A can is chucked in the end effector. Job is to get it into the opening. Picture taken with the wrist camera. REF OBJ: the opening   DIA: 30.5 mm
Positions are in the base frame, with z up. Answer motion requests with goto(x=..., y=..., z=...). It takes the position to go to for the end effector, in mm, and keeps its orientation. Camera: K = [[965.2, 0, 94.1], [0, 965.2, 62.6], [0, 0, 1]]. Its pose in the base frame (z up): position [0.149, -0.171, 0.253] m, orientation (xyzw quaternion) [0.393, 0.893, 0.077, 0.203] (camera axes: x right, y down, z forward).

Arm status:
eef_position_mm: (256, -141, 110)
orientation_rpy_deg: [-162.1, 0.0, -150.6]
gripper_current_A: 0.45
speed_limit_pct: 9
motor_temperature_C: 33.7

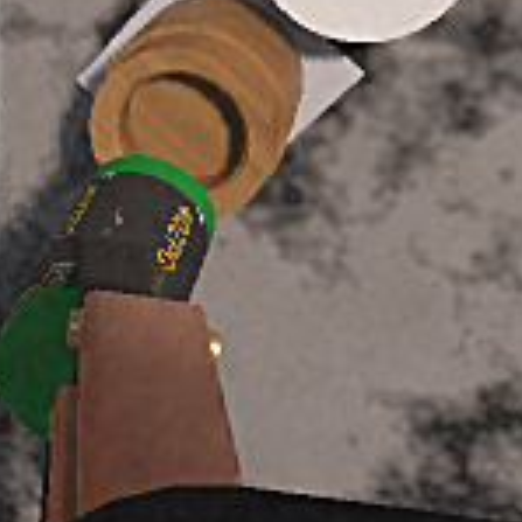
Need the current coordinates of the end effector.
(256, -141, 110)
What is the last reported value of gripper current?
0.45 A
